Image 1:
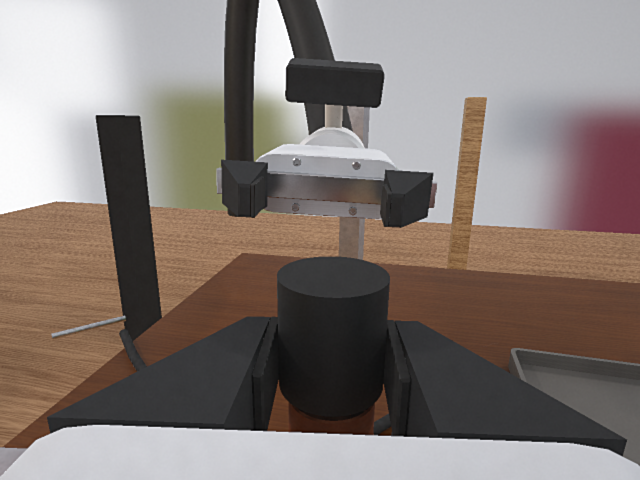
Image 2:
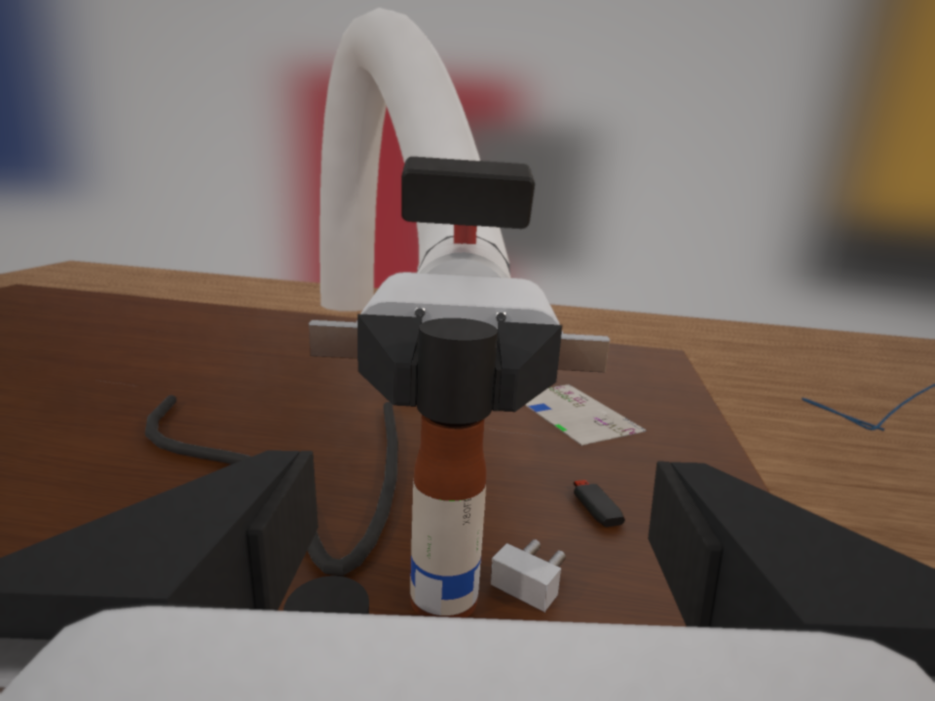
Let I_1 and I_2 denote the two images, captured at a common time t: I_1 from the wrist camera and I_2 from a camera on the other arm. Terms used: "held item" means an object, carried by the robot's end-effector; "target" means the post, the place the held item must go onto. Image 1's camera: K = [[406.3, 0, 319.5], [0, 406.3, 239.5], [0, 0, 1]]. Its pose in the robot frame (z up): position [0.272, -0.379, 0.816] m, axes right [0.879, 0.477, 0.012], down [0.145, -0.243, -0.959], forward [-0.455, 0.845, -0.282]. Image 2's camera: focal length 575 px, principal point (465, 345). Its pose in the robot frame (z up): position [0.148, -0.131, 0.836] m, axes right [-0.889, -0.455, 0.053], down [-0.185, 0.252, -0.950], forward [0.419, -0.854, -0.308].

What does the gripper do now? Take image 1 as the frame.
It's lined up and straight, so slide it straight on.
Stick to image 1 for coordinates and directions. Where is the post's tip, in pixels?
(331, 391)
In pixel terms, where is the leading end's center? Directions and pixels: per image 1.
(330, 381)
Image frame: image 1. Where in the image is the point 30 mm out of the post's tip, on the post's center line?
(334, 283)
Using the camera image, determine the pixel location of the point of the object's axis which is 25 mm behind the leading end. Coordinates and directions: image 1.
(332, 291)
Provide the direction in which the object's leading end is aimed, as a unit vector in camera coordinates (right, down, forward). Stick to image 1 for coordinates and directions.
[-0.01, 0.96, 0.28]
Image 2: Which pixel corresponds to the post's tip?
(453, 415)
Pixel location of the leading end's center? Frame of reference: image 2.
(454, 407)
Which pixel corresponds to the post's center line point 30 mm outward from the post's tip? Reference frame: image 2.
(457, 334)
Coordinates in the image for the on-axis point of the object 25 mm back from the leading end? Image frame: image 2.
(457, 340)
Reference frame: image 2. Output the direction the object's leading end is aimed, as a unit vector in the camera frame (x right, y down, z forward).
[-0.05, 0.95, 0.31]
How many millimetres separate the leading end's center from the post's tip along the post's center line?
2.9 mm
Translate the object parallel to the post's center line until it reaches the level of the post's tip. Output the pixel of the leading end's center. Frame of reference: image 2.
(454, 415)
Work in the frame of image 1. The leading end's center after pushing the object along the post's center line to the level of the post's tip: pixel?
(330, 391)
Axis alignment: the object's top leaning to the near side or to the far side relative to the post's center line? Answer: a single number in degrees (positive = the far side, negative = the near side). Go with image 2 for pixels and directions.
0
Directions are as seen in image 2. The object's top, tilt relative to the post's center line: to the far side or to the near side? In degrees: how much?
0 degrees
